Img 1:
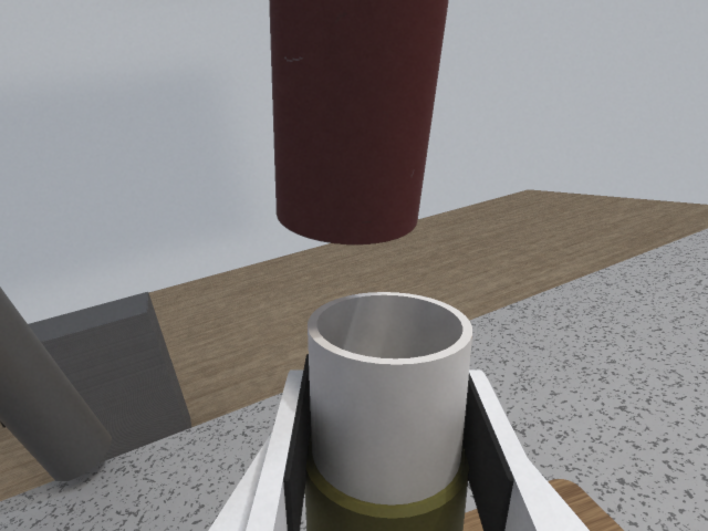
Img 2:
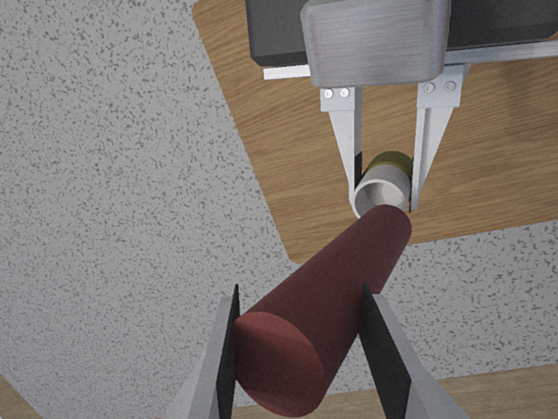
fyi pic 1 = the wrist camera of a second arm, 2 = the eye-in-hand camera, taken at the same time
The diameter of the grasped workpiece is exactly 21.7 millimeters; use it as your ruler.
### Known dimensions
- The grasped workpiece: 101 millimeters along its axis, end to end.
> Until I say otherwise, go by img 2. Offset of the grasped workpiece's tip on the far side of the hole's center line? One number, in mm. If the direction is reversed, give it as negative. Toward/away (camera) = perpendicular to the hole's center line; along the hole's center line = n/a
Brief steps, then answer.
Img 2: tip at (385, 228), hole at (377, 204)
Img 1: tip at (347, 213), hole at (388, 321)
Let g be the gap along the axis, d the offset away from img 2's camera, and s the offset to the right in img 2
s ≈ 7.4 mm
In img 2 it looks 8.2 mm out along the axis: 0.43 g + 0.9 d - 0.05 s = 8.2
In img 1 it looks 16.5 mm out along the axis: 0.9 g + 0.42 d + 0.1 s = 16.5
Solving: g = 16.8 mm, d = 1.5 mm
Answer: 1.5
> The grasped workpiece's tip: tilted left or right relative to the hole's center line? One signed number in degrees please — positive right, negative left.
7
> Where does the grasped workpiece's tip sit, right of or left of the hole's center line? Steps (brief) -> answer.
Tip at (385, 228), hole at (377, 204)
Gap along the axis ≈ 16.7 mm
Pushed straight in, it lands at (391, 212)
Its miss has a component of 15.9 px right
Scale that way ≈ 2.14 px/mm
Offset = 15.9 / 2.14 = 7.4 mm
Answer: Right
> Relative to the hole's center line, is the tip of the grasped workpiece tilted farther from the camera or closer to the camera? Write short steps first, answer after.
If it were straight, the grasped workpiece would be seen about 29° from end-on
It's seen about 19° from end-on
Its back end leans 29 - 19 = 10° closer to the camera, so its tip points farther from the camera
Answer: Farther
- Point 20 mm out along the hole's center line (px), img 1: (392, 195)
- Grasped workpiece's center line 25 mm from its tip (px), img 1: (357, 29)
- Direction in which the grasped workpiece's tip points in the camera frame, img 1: [-0.06, 0.87, 0.49]
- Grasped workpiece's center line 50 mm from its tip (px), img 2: (352, 268)
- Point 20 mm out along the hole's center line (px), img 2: (369, 222)
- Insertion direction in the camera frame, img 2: [0.42, -0.41, 0.81]
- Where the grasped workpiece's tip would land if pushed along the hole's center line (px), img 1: (347, 312)
